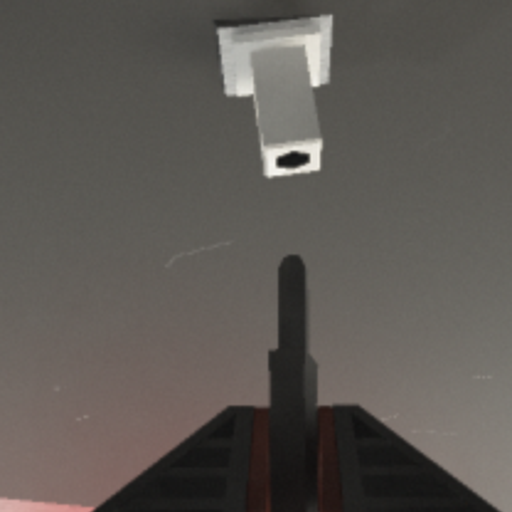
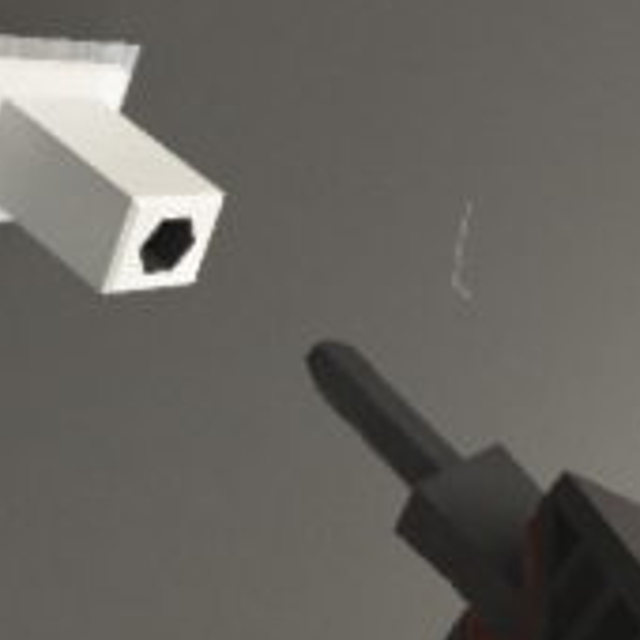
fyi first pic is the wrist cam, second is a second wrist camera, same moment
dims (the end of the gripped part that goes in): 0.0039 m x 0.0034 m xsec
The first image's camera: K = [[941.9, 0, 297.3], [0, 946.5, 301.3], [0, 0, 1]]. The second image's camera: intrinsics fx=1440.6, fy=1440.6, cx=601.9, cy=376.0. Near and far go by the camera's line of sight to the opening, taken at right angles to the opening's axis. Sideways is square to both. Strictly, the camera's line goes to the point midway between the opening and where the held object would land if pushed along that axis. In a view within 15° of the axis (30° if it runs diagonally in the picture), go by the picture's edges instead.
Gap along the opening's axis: 11.4 mm
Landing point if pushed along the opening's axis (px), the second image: (205, 262)
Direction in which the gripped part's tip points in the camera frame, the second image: [-0.69, -0.66, 0.30]
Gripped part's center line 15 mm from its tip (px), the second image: (469, 508)
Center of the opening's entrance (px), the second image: (167, 245)
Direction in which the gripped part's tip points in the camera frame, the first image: [-0.01, -0.94, 0.34]
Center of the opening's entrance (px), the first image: (292, 160)
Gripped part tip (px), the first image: (293, 258)
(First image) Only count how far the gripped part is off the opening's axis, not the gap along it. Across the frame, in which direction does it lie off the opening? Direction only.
left
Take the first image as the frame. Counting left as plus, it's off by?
1.9 mm
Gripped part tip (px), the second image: (318, 352)
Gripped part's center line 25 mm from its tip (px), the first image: (294, 458)
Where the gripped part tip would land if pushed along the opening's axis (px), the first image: (280, 176)
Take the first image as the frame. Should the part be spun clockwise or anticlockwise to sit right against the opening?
clockwise
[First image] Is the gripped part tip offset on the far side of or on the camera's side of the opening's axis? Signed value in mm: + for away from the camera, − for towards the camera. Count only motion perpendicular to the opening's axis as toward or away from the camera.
3.9
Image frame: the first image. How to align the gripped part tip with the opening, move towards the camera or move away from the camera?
Towards
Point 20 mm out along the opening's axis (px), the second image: (379, 415)
